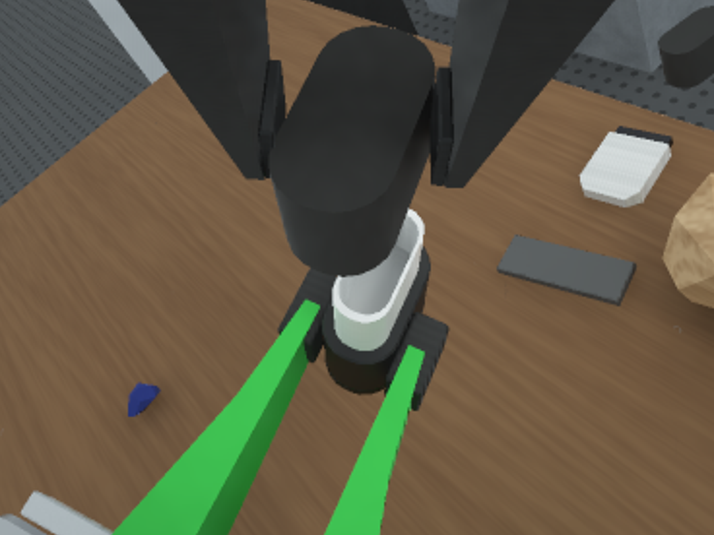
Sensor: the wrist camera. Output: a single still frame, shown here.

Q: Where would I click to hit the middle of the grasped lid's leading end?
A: [360, 184]
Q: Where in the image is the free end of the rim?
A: [379, 260]
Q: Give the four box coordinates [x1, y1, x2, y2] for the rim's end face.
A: [332, 204, 423, 322]
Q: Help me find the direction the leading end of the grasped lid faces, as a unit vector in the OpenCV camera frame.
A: [0.04, 0.57, 0.82]
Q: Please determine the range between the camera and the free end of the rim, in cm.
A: 19.5 cm
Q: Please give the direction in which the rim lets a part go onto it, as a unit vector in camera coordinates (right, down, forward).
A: [0.00, 0.55, 0.83]
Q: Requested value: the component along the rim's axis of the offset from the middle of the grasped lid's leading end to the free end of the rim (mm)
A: 48.4 mm
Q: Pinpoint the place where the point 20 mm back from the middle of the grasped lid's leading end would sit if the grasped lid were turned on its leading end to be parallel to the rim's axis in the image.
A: [360, 126]
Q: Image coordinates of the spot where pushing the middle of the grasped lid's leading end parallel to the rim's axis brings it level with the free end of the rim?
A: [360, 283]
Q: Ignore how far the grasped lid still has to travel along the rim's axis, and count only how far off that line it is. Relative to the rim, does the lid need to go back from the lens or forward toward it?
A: Back from the lens, 6.4 mm.
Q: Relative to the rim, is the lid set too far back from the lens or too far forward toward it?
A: Too far forward toward the lens, 6.4 mm.
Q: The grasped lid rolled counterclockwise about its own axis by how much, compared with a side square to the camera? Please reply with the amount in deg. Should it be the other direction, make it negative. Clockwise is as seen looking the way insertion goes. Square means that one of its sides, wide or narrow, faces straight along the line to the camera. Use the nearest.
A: -24.0
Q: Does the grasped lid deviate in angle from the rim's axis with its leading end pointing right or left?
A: Right
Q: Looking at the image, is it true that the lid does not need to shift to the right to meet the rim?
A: No
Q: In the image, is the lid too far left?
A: Yes
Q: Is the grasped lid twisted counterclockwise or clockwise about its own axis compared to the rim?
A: Counterclockwise
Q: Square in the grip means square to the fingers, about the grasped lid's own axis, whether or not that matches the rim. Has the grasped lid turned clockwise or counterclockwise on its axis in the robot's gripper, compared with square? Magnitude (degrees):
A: Clockwise, 18.2°
